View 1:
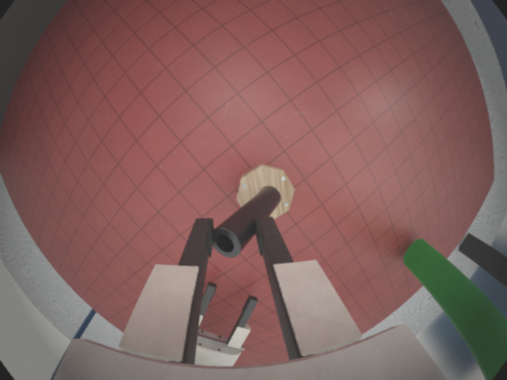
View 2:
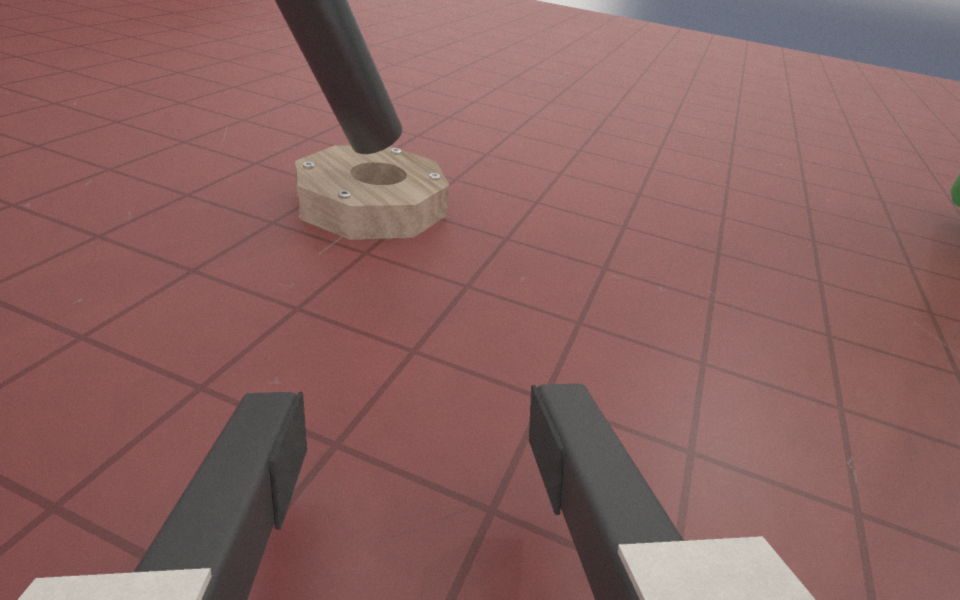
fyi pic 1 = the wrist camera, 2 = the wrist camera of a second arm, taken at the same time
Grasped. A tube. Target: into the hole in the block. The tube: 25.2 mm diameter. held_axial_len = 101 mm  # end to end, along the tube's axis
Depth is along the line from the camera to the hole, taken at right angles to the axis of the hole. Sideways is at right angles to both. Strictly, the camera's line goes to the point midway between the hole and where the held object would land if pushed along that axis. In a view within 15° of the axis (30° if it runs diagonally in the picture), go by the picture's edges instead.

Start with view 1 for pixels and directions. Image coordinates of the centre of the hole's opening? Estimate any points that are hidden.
(268, 195)
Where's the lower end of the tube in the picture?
(270, 197)
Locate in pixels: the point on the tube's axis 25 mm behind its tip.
(262, 205)
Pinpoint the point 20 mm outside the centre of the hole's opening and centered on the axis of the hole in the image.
(270, 201)
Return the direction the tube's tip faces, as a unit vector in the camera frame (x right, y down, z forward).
[0.39, -0.29, 0.87]
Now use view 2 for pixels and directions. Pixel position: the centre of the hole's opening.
(378, 173)
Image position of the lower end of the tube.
(376, 136)
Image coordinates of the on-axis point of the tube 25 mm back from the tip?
(354, 88)
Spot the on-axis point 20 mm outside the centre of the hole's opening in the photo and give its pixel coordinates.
(379, 131)
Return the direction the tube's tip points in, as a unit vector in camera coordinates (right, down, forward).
[0.27, 0.62, 0.74]
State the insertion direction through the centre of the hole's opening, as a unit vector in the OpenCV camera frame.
[-0.12, 0.82, 0.56]
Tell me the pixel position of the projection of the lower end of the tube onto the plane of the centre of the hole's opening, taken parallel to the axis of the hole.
(376, 170)
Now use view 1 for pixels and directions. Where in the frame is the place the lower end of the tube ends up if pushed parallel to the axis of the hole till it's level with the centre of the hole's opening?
(268, 192)
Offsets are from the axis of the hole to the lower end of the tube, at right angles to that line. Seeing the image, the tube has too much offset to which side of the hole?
The right
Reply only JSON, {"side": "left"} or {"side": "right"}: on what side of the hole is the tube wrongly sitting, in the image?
{"side": "right"}
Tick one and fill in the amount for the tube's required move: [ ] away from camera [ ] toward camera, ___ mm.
Away from camera, 3 mm
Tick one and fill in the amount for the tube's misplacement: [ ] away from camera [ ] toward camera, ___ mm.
Toward camera, 3 mm
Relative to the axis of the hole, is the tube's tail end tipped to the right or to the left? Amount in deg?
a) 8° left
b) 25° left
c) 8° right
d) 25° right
b
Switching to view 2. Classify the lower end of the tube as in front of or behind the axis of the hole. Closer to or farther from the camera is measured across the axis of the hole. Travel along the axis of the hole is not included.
Behind
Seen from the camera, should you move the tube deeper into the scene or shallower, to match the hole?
Shallower
